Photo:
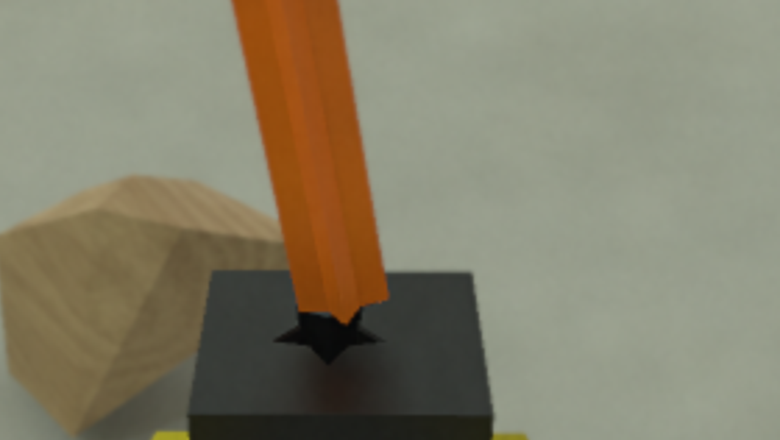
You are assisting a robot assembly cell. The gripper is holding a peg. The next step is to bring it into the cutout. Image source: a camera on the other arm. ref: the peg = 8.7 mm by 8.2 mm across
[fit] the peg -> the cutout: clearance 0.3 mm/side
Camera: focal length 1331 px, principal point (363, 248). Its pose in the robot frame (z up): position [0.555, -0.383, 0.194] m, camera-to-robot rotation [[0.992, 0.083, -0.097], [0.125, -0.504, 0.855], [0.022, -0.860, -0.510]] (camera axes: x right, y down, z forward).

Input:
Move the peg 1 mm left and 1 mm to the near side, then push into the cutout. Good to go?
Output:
Not yet. Tilt the peg's back end 9° right and 3° to the far side, pivoting on its leading end. Turn it 2° clockwise, as seen from its back end. Then make that move, and guide it straight in.
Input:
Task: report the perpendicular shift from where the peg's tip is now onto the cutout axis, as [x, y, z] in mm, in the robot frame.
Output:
[-1.3, -0.8, 0.0]
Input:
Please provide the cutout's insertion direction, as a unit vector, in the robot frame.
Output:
[0.01, 0.00, -1.00]
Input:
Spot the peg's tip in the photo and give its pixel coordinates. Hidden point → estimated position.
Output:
(343, 298)
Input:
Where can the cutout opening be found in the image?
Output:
(329, 331)
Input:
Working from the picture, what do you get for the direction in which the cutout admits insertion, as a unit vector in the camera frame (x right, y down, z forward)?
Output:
[-0.01, 0.86, 0.51]
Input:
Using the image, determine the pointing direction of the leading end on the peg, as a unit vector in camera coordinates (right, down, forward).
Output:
[0.15, 0.82, 0.55]
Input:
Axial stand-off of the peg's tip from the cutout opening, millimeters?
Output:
3 mm
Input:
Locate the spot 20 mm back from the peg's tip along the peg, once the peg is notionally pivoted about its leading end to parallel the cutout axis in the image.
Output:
(345, 108)
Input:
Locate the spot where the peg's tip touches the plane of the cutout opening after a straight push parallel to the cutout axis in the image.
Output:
(343, 327)
